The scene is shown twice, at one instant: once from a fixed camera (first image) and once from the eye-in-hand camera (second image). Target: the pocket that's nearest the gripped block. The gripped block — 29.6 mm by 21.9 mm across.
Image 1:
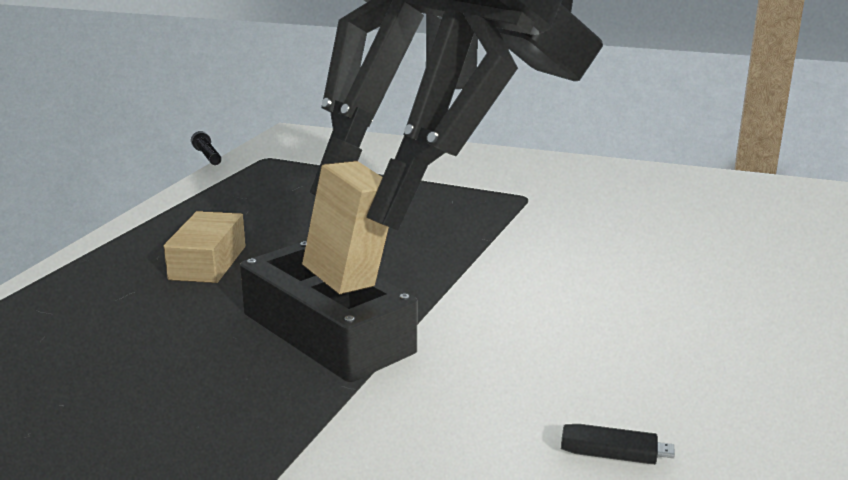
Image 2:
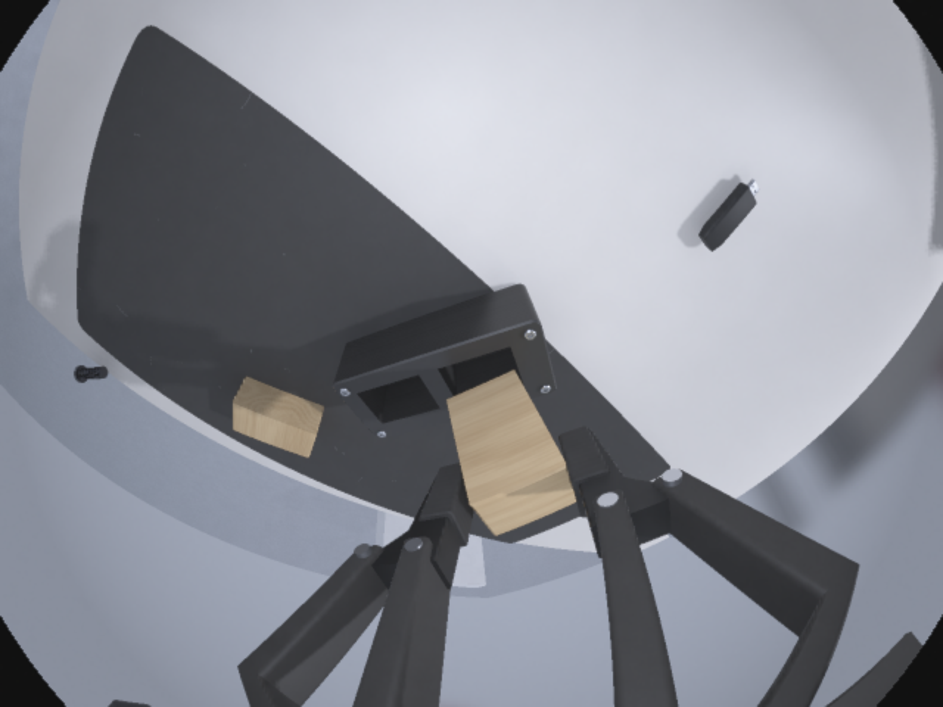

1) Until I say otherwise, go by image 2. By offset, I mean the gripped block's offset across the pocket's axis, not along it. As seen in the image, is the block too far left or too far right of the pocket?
Too far right
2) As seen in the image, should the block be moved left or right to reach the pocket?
Left
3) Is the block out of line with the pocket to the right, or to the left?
right
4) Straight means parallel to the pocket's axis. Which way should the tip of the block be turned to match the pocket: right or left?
Right
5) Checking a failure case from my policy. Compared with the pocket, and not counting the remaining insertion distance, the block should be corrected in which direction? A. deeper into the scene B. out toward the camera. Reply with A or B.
B
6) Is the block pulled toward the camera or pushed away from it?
pushed
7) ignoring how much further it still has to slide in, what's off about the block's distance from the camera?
it's too far
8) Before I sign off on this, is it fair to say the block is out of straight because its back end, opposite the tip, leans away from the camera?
No
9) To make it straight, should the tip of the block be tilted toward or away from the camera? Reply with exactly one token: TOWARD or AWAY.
TOWARD
